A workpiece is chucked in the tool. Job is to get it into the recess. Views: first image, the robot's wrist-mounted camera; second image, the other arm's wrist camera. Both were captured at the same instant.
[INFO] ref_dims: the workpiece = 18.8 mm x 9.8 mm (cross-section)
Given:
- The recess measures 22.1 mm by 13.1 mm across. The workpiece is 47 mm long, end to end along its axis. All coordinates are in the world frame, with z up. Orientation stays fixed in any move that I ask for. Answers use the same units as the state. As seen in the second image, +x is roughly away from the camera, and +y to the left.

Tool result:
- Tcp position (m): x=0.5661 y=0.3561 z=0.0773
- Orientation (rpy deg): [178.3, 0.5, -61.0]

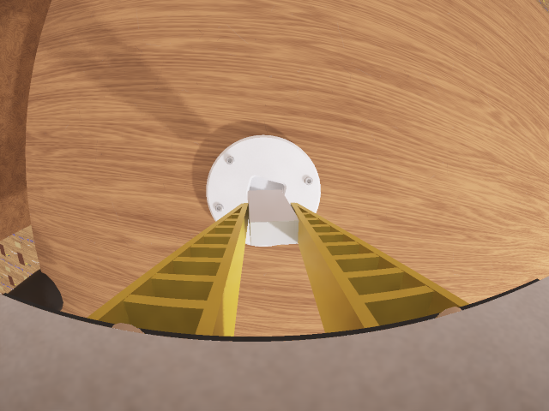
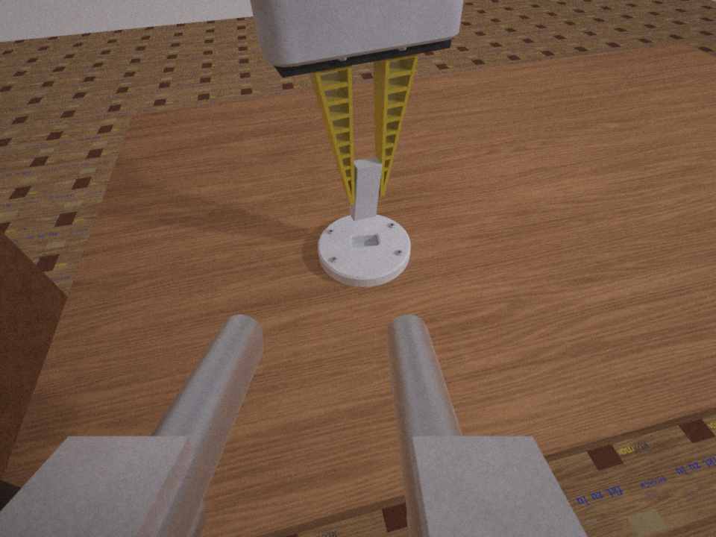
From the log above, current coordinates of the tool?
x=0.5661 y=0.3561 z=0.0773

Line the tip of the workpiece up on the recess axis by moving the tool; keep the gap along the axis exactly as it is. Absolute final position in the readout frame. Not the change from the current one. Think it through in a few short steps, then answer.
Now at x=0.5661 y=0.3561 z=0.0773
Move by x=-0.0004 y=-0.0015 z=0.0000
x: 0.5661 - 0.0004 = 0.5657
y: 0.3561 - 0.0015 = 0.3546
z: 0.0773 + 0.0000 = 0.0773
=> x=0.5657 y=0.3546 z=0.0773

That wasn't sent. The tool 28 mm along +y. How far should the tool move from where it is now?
x=0.0000 y=0.0280 z=0.0000
